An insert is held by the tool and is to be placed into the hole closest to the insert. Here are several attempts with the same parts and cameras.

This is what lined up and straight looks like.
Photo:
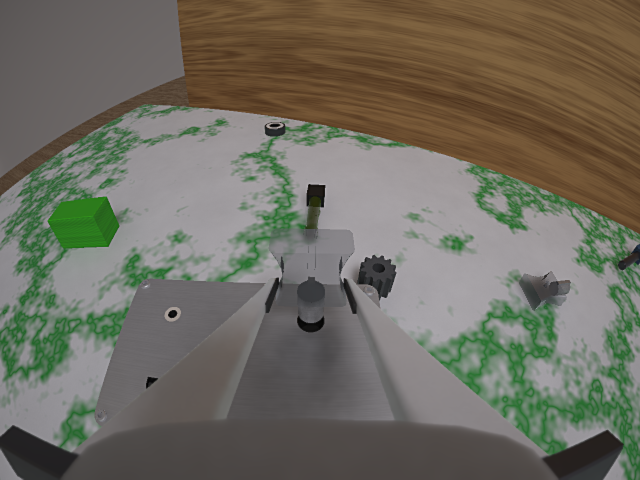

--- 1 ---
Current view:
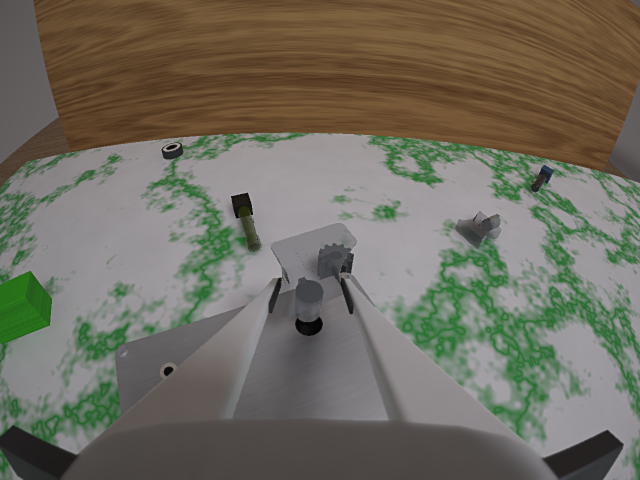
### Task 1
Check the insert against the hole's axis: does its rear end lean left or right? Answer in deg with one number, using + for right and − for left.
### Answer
3
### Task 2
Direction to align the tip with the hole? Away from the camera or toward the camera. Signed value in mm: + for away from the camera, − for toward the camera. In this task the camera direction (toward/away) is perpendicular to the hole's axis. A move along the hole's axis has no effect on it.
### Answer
-2.2
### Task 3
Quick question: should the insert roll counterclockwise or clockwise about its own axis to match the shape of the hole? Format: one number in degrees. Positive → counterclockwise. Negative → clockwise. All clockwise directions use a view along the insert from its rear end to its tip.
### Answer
-3
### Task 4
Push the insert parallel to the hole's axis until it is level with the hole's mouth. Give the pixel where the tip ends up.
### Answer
(307, 320)
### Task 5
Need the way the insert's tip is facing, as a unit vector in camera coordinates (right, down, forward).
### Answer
[-0.10, 0.68, 0.73]

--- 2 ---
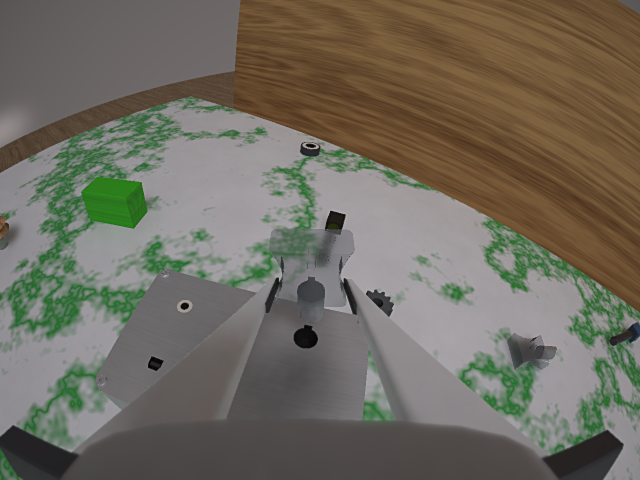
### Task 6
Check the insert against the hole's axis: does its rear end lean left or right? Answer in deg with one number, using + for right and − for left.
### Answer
-6
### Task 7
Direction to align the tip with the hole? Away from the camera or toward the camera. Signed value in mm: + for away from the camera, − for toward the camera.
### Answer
3.1
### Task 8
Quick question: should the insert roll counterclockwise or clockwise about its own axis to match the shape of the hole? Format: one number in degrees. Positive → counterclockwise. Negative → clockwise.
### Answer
-10
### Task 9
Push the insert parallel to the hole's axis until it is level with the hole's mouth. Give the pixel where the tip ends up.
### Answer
(304, 342)
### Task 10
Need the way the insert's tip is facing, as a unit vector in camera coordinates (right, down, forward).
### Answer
[-0.04, 0.71, 0.70]

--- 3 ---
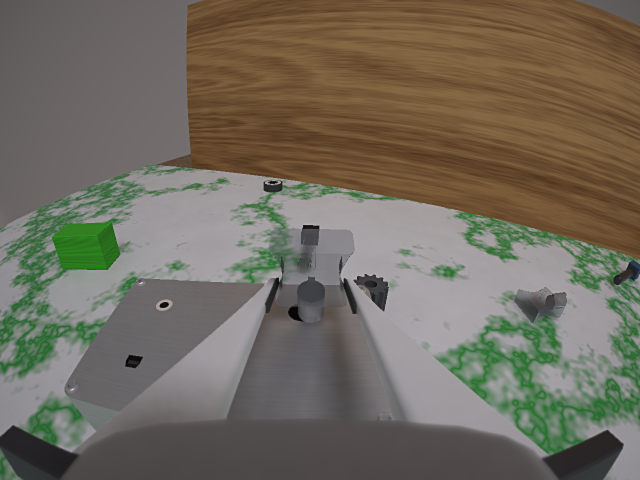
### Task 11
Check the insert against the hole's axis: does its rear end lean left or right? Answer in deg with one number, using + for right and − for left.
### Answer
0
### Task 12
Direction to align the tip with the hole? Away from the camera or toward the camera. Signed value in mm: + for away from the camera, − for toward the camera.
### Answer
3.4
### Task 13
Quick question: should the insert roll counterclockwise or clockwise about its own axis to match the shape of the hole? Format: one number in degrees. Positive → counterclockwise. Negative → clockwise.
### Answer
0
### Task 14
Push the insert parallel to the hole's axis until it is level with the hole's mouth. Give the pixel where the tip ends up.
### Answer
(310, 316)
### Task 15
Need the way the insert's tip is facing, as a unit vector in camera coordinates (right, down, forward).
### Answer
[-0.04, 0.71, 0.70]

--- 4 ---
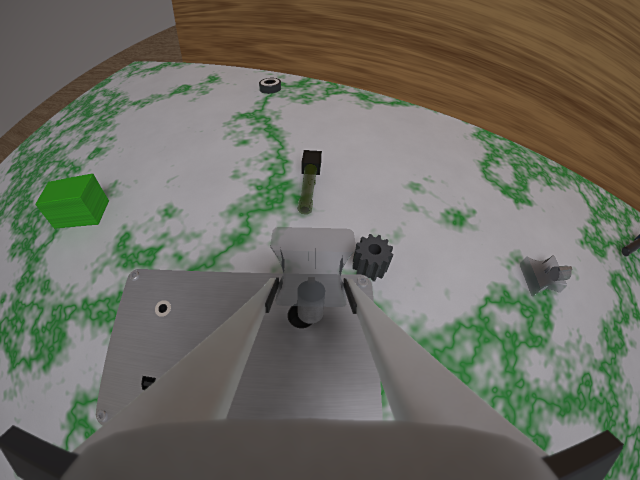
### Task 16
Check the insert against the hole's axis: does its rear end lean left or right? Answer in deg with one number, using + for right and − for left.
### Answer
1
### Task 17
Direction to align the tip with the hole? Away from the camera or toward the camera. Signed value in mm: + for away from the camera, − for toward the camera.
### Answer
0.4
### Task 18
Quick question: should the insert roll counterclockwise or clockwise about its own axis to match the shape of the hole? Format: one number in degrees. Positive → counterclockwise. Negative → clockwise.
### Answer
0
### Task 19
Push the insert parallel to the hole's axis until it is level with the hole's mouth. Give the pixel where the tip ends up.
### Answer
(310, 315)
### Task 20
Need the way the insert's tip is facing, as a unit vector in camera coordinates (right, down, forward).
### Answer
[-0.05, 0.73, 0.68]

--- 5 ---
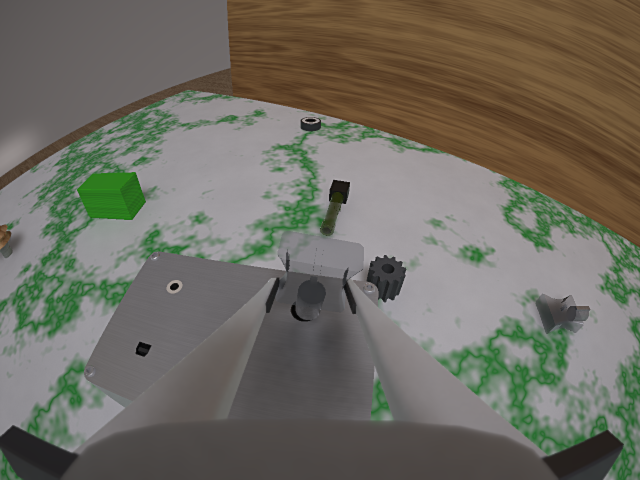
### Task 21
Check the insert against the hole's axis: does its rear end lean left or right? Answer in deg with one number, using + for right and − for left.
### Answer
6
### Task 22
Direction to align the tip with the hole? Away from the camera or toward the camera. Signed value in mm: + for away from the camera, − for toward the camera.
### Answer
1.4
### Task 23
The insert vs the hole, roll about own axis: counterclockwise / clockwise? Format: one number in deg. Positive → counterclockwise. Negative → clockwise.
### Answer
3
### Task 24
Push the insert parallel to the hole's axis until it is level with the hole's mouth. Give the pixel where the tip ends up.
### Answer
(307, 311)
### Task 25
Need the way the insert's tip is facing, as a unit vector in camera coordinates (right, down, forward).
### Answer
[-0.15, 0.61, 0.78]
